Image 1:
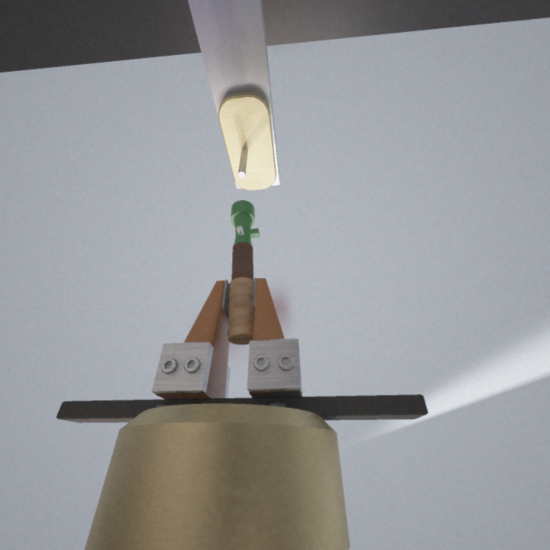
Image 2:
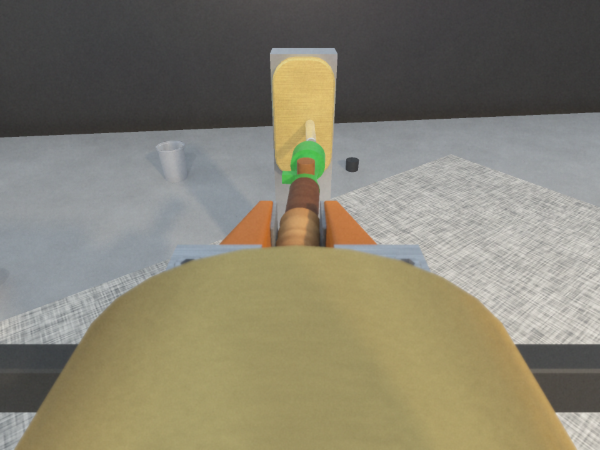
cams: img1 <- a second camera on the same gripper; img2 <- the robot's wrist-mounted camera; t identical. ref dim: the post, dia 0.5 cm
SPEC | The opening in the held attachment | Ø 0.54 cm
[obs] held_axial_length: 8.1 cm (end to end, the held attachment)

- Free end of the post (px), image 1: (241, 175)
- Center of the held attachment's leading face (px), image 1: (242, 209)
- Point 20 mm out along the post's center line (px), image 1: (239, 195)
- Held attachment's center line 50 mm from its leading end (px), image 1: (242, 279)
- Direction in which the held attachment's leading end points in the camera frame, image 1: [-0.06, -0.82, 0.57]
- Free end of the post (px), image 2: (311, 143)
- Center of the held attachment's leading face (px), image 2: (308, 156)
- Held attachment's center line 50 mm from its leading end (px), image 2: (301, 219)
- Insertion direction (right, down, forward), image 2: [0.00, -0.54, 0.84]
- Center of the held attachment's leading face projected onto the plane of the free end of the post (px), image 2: (307, 134)
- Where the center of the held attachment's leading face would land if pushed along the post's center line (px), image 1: (245, 180)
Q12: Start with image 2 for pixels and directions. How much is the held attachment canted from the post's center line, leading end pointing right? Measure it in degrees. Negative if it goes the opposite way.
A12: 4
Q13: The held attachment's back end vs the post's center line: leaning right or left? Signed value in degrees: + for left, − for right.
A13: 4
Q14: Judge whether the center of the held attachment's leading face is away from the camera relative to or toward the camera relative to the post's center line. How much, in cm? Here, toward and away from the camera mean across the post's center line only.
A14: Toward, 0.4 cm
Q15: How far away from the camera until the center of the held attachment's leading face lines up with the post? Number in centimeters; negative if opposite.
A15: 0.4
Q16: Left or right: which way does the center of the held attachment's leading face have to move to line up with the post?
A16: Right
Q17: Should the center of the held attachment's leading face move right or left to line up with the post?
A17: Right
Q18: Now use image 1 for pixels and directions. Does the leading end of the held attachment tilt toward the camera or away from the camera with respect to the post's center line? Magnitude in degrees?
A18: Away, 1 degree
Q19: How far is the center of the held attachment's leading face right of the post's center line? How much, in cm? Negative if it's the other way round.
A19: 0.3
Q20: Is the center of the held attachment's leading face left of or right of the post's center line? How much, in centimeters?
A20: Right, 0.3 cm
